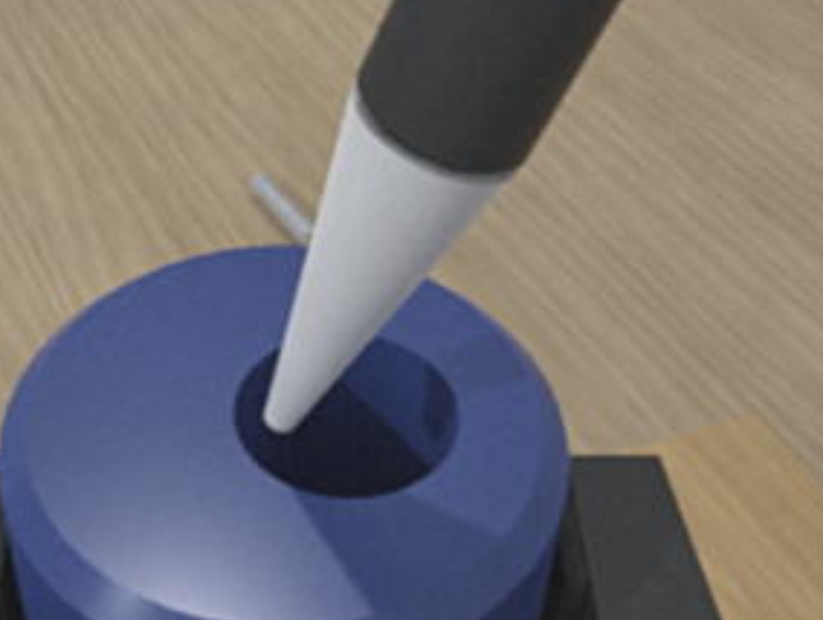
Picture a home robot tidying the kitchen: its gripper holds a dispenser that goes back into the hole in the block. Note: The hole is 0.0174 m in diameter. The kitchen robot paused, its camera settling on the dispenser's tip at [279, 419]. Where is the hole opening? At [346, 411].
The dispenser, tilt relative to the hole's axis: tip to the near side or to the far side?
near side
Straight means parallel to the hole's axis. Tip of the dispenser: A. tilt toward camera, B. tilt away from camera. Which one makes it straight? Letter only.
B
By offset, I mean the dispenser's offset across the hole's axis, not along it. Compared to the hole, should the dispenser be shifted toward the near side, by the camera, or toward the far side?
Toward the far side, 3.0 mm.
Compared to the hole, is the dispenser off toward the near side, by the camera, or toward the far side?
Toward the near side, 3.0 mm.
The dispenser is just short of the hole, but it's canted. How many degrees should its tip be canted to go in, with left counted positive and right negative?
-21°
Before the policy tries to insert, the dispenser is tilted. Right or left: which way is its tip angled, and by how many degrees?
Left, 21 degrees
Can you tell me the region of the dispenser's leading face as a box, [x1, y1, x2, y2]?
[264, 408, 293, 431]
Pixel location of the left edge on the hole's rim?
[233, 408]
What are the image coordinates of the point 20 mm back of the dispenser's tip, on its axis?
[387, 217]
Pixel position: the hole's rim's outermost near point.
[345, 499]
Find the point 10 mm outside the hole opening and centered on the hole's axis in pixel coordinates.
[351, 316]
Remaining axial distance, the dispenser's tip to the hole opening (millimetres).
2.1 mm
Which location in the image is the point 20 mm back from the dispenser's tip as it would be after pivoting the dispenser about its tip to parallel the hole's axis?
[280, 210]
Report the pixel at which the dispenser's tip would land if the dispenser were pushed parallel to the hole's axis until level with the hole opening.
[279, 438]
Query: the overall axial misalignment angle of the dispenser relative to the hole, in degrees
21
